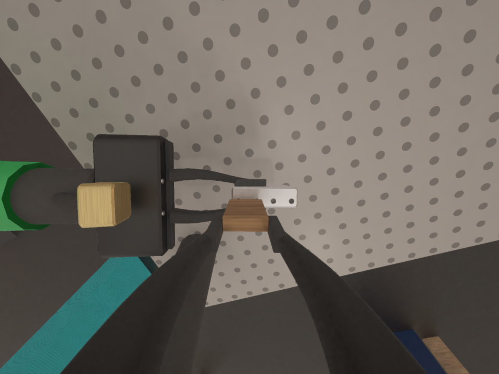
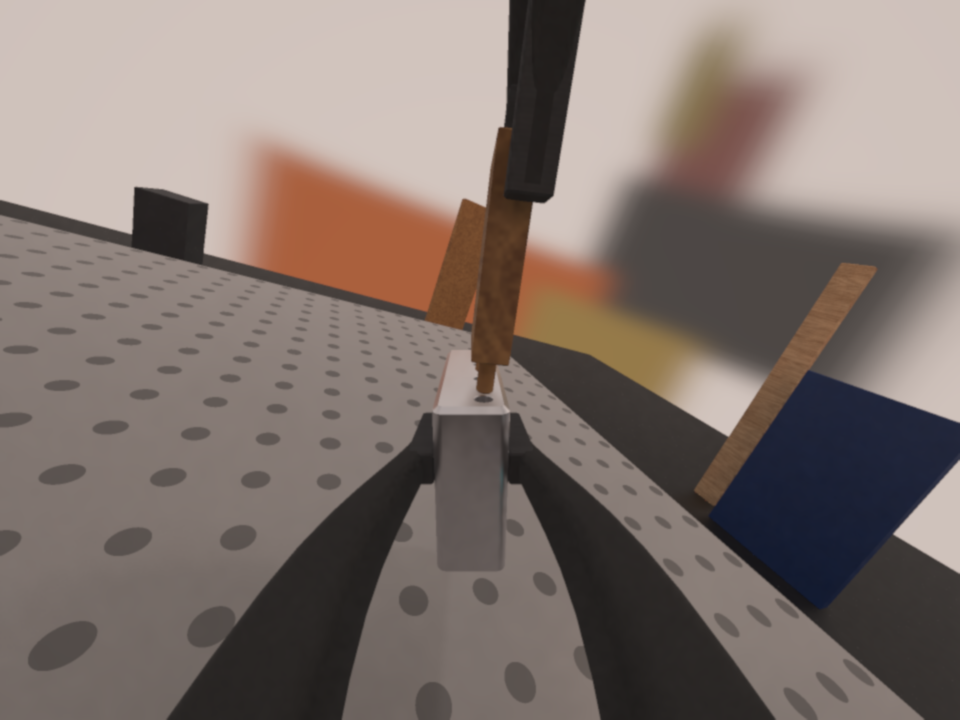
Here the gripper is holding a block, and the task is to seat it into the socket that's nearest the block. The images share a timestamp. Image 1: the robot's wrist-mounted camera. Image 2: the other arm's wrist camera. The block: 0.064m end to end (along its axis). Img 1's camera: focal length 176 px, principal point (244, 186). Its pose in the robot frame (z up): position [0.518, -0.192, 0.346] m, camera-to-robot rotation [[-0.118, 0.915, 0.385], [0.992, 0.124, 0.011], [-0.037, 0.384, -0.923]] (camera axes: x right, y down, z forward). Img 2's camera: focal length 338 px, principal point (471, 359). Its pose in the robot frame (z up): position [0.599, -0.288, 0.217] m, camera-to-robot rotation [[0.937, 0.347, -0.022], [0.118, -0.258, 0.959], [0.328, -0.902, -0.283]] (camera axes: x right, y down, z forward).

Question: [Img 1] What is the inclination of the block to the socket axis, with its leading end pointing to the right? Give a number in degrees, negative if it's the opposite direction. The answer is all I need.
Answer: 0.5
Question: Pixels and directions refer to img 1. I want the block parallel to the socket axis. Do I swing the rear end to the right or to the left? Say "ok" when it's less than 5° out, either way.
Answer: ok
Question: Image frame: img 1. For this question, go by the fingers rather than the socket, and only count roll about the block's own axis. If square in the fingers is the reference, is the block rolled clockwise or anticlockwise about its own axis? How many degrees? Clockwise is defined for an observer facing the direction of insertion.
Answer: 0.0°
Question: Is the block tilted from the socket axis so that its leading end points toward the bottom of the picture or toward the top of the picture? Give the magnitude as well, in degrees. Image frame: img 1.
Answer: 6.4° up
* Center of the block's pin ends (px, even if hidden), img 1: (245, 201)
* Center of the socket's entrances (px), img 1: (247, 201)
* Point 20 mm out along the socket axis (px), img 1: (247, 203)
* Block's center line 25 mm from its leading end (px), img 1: (245, 208)
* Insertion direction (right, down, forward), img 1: [0.00, -0.06, 1.00]
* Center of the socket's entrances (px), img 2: (482, 387)
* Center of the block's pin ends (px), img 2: (483, 380)
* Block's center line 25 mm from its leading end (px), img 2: (493, 300)
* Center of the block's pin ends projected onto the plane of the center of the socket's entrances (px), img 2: (483, 389)
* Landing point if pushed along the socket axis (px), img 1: (245, 201)
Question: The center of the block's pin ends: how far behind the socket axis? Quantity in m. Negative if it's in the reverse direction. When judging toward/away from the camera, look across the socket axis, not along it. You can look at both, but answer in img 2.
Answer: -0.0019
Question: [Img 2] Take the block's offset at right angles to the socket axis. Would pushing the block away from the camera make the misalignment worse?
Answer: No
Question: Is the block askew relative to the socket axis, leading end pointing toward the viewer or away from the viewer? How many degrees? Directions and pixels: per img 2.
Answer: 0.3° away
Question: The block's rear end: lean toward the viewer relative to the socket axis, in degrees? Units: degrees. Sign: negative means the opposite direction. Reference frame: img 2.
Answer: 0.3
